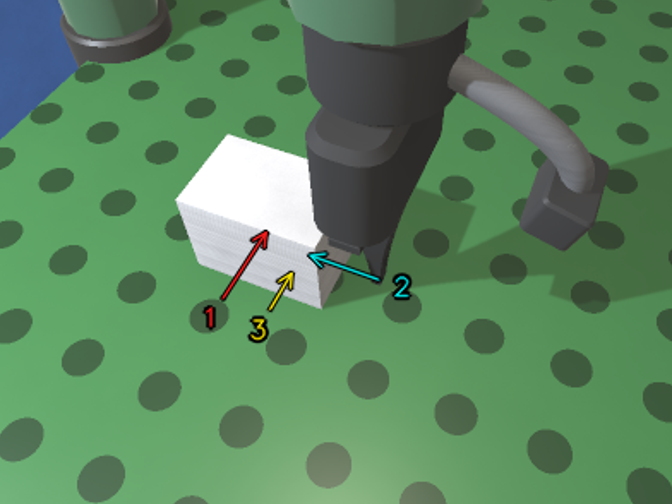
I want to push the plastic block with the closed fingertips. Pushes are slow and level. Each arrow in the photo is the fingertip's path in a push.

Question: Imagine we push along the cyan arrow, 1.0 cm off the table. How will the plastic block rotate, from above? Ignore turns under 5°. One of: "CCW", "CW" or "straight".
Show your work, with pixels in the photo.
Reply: The push goes from [378, 279] to [310, 255].
In the photo, it goes mostly left.
The center of mass is at [274, 221]. Projected to the push's height, it's at [278, 242].
The push's line passes through the center of mass.
Pushing left, through the center of mass, slides it with almost no turn.
Answer: straight
